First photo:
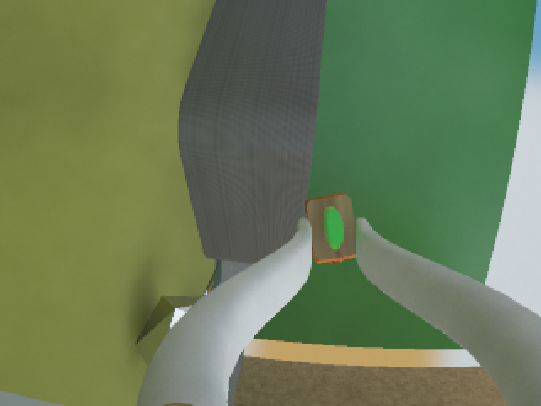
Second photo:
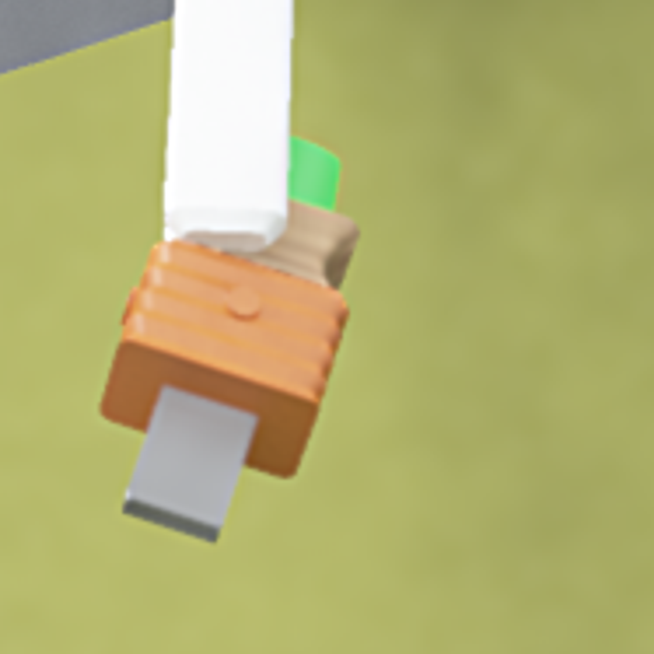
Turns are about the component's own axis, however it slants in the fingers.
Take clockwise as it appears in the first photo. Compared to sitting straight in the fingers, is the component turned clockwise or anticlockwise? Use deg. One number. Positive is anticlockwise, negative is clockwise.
10
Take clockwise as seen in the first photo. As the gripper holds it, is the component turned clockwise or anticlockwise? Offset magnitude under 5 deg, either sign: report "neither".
Anticlockwise
